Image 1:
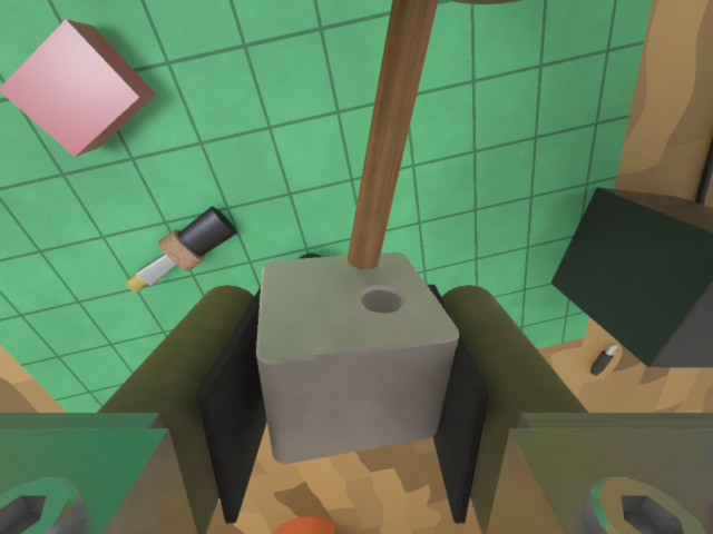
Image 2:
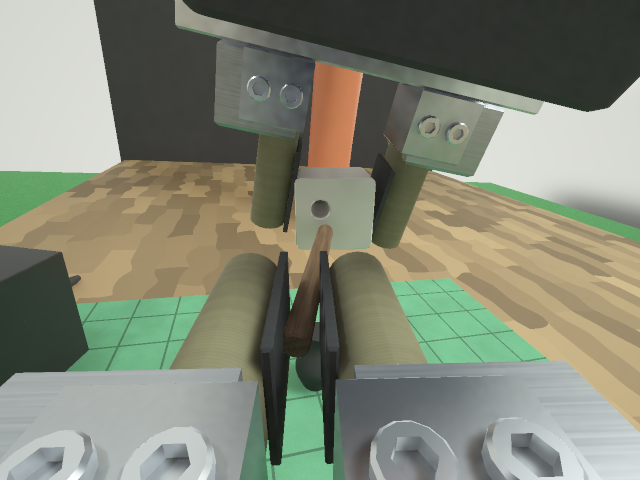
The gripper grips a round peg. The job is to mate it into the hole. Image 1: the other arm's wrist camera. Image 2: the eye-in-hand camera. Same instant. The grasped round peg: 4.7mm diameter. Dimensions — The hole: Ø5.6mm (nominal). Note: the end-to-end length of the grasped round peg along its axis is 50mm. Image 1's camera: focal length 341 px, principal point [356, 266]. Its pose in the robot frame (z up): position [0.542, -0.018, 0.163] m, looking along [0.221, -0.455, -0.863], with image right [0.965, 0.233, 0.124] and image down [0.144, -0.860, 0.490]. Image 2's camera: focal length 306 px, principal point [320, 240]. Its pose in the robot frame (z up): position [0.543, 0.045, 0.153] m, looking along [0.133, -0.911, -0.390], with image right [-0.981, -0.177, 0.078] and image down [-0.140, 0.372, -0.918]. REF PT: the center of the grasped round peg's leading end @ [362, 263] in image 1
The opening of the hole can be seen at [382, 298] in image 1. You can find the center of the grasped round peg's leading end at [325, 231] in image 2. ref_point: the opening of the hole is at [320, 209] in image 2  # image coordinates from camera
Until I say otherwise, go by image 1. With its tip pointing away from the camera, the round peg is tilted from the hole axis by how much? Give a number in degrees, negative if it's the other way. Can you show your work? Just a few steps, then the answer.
If it were straight, the round peg would be seen about 61° from end-on
It's seen about 63° from end-on
Its back end leans 63 - 61 = 2° further from the camera, so its tip points nearer to the camera
So: -2

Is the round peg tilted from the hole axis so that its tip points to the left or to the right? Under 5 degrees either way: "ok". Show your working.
Tip at [362, 263]
30 mm back along its center line: [412, 16]
If it were straight, that would be at [373, 10]
The difference has a component of 39.4 px to the right
At about 9.58 px/mm, that's 39.4 / 9.58 = 4.1 mm
Its back end leans asin(4.1 / 30) = 8° that way, so its tip points to the left
So: left

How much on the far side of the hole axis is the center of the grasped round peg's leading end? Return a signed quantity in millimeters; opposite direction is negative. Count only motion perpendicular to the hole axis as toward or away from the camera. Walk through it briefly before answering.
Image 1: tip at [362, 263], hole at [382, 298]
Image 2: tip at [325, 231], hole at [320, 209]
Let g be the gap along the axis, d the offset away from image 1's camera, and s the offset to the right in image 1
s ≈ -3.0 mm
In image 1 it looks 4.9 mm out along the axis: 0.82 g + 0.57 d + 0.02 s = 4.9
In image 2 it looks 6.6 mm out along the axis: 0.3 g + 0.89 d - 0.35 s = 6.6
Solving: g = 2.2 mm, d = 5.5 mm
So: +5.5
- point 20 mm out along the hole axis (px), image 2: [323, 234]
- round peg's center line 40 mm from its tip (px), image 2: [304, 309]
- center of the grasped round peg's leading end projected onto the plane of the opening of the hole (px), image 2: [325, 228]
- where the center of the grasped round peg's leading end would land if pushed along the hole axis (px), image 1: [361, 275]

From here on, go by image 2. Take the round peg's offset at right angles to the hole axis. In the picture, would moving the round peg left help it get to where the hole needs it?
Yes

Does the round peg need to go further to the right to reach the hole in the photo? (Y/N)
N
